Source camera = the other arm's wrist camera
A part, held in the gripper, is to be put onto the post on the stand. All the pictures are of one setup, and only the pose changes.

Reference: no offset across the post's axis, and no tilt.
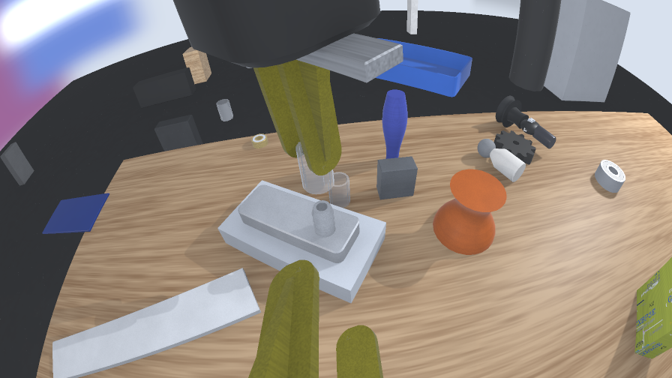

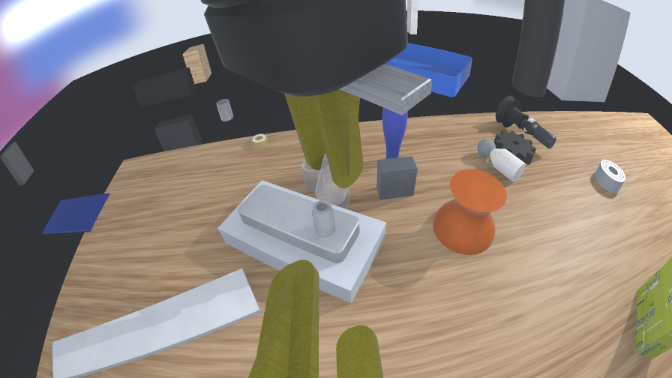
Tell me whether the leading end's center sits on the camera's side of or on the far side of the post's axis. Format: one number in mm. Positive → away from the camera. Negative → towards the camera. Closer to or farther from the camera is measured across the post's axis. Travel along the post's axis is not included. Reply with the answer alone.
1.1
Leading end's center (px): [329, 195]

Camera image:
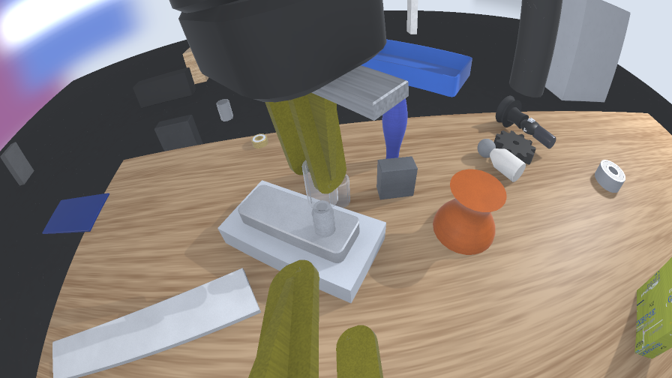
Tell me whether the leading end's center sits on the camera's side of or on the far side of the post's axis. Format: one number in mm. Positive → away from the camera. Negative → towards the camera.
-2.1
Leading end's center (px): [322, 199]

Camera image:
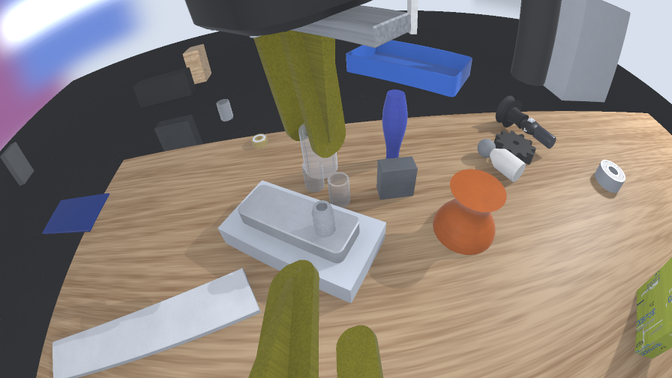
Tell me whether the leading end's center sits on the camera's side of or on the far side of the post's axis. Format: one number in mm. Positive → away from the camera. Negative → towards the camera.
1.9
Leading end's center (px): [321, 168]

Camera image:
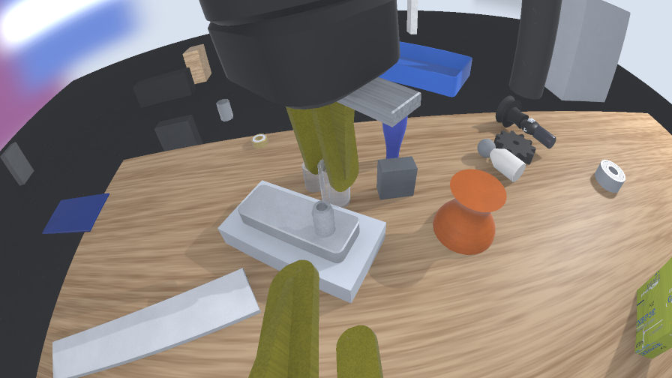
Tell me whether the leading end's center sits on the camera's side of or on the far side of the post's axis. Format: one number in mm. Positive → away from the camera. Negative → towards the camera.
6.5
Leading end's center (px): [336, 197]

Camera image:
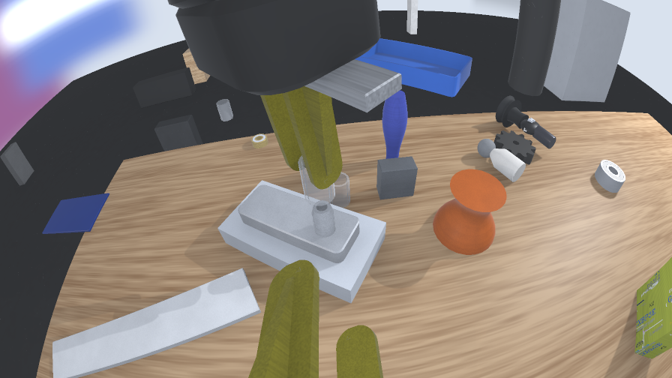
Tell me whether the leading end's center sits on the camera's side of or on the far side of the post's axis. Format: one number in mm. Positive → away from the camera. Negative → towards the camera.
-0.1
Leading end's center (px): [319, 195]

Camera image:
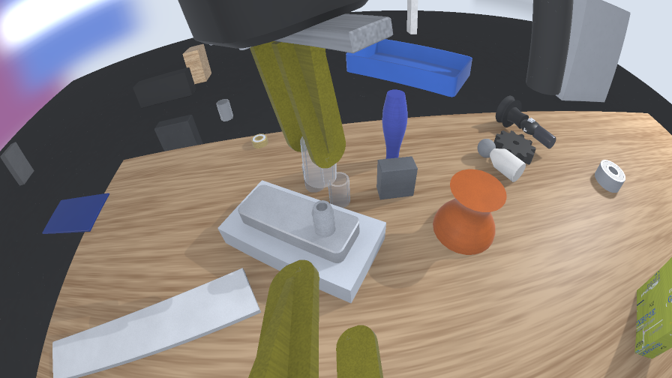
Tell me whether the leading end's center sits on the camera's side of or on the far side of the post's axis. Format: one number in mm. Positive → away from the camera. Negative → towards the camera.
1.1
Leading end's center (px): [320, 176]

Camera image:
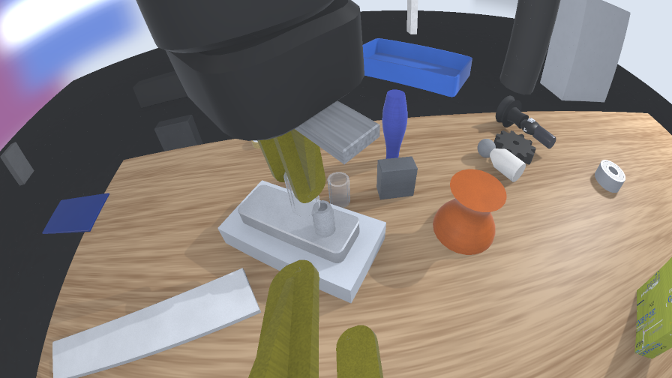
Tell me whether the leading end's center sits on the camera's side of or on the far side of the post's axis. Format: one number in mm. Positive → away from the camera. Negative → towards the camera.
2.9
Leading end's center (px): [305, 205]
